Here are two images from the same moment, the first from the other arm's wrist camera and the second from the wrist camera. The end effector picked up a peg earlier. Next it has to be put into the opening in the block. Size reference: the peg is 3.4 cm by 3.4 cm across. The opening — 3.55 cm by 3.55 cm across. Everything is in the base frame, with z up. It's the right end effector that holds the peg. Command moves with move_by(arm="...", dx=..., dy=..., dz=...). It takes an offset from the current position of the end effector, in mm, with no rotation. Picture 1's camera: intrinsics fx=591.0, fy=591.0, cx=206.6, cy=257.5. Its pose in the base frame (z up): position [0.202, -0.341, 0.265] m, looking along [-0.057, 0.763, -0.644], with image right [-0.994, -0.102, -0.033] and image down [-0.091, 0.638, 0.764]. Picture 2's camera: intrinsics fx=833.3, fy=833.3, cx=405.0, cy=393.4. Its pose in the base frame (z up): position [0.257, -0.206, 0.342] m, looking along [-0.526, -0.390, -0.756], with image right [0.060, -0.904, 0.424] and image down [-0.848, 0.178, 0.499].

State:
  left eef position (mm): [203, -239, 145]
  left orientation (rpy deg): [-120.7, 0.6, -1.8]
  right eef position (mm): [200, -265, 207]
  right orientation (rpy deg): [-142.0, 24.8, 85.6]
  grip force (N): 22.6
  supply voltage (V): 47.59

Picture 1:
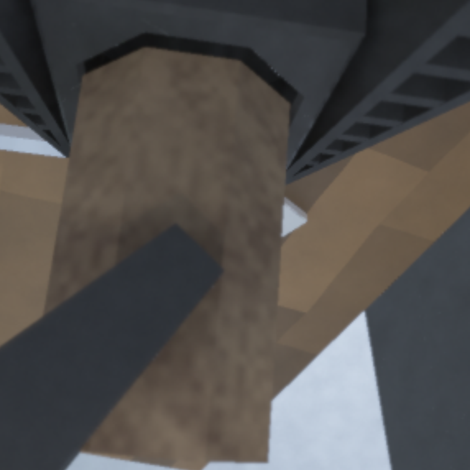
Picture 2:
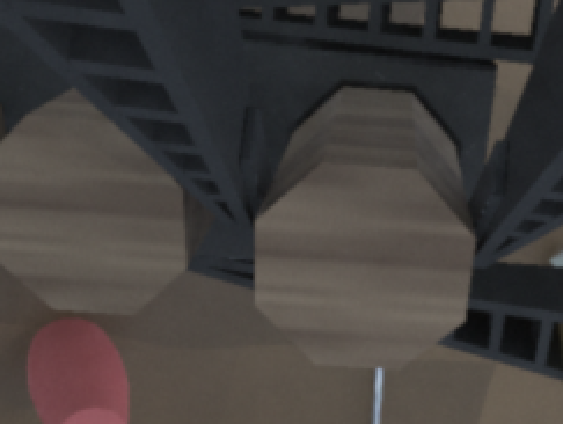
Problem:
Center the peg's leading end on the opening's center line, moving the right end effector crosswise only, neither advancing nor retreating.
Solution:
move_by(arm="right", dx=0, dy=0, dz=0)
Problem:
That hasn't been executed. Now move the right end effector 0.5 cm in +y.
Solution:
move_by(arm="right", dx=0, dy=5, dz=0)
